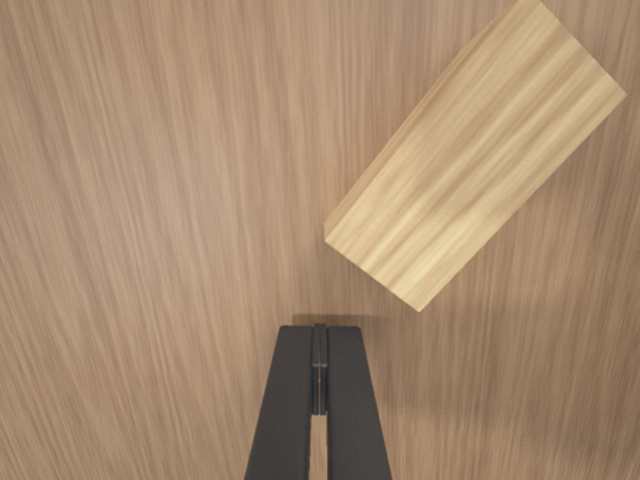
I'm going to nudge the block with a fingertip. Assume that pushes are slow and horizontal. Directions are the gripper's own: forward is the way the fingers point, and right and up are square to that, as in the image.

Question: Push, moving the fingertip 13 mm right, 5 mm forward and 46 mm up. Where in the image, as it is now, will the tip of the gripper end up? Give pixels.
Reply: (359, 228)

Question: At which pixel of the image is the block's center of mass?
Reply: (441, 173)

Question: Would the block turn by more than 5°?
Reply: Yes
